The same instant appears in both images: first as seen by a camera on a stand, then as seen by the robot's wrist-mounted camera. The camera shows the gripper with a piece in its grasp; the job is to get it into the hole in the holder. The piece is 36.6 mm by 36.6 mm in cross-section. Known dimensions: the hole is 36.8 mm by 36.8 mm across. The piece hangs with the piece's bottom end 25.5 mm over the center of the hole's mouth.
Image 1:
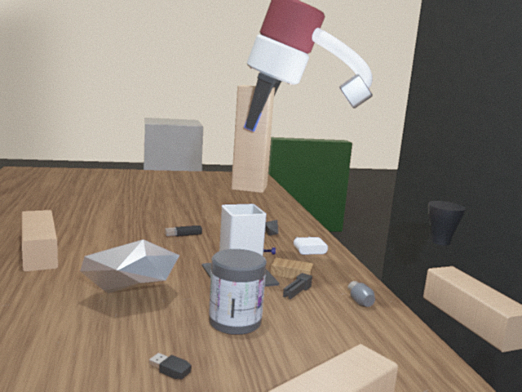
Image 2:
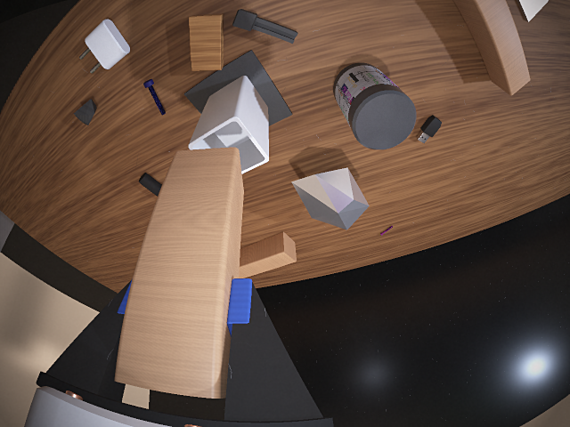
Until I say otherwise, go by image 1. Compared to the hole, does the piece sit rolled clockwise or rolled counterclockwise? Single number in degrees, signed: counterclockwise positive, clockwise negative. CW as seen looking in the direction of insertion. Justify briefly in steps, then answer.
Across its tip, its midline runs from [234, 185] to [265, 188]
Matched to the hole, that would run from [234, 187] to [264, 186]
So it's rolled about 30° clockwise
Answer: -30

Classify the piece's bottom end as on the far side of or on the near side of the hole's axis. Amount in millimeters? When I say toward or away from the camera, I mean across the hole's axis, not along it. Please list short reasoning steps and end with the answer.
Image 1: tip at [249, 187], hole at [243, 209]
Image 2: tip at [210, 173], hole at [228, 152]
Let g be the gap along the axis, d the offset away from image 1's camera, and s the offset to the right in image 1
s ≈ 5.1 mm
In image 1 it looks 26.4 mm out along the axis: 0.96 g + 0.28 d = 26.4
In image 2 it looks -8.2 mm across the axis (right is positive): -0.91 d - 0.41 s = -8.2
Solving: g = 25.5 mm, d = 6.7 mm
Answer: 6.7 mm to the far side
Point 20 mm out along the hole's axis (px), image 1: [244, 192]
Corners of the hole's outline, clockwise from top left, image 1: [223, 205], [253, 204], [264, 213], [233, 214]
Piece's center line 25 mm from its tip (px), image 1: [251, 165]
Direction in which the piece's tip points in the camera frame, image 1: [-0.07, 0.96, 0.25]
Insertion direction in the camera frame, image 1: [-0.07, 0.96, 0.25]
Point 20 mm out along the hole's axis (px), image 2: [225, 172]
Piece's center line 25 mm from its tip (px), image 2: [204, 205]
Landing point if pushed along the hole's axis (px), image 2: [216, 148]
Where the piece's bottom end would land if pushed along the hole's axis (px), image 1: [248, 208]
